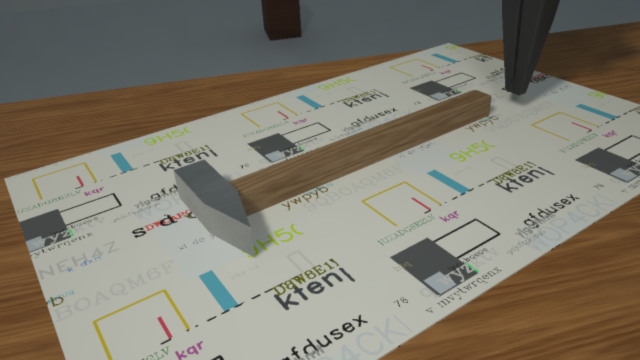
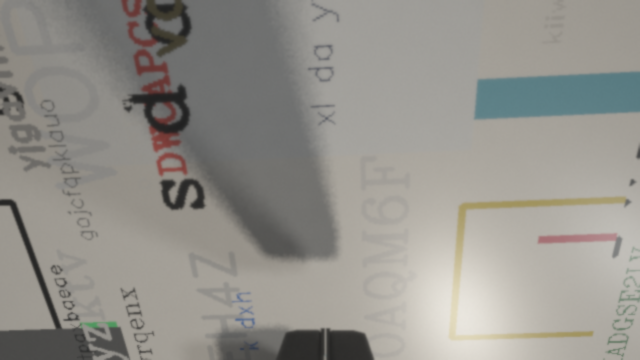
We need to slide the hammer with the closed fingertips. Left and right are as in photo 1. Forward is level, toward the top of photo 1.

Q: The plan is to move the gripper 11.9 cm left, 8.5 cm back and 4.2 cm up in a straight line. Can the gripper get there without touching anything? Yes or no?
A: Yes
